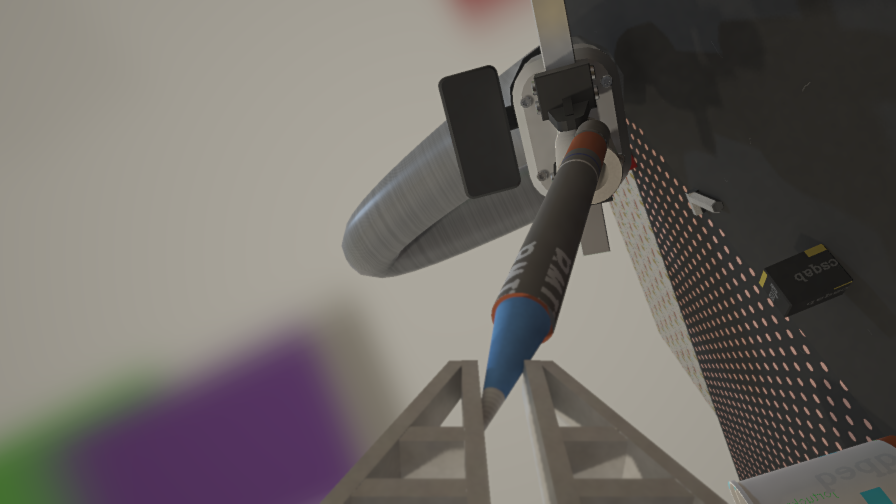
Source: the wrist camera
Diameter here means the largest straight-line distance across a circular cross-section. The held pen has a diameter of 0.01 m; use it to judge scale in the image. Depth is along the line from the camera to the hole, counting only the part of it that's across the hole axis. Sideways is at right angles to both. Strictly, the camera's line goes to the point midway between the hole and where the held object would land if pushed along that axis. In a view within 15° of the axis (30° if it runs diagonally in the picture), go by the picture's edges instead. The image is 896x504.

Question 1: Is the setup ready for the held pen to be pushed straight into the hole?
No. Swing the held pen's rear end 11° right, pivoting on its leading end. Move the held pen 4 mm left and 14 mm away from the camera. Then slide it straight in.
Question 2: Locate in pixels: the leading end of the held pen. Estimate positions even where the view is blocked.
[593, 135]
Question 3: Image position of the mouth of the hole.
[589, 174]
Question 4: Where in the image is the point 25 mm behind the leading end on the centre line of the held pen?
[582, 164]
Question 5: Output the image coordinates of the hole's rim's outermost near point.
[585, 157]
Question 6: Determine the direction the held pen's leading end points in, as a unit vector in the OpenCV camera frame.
[0.34, -0.48, 0.81]
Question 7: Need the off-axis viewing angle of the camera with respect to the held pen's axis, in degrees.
18
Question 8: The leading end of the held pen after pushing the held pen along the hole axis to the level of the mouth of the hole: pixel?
[591, 129]
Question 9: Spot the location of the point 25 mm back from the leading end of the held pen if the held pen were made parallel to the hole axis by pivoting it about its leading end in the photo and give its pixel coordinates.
[601, 160]
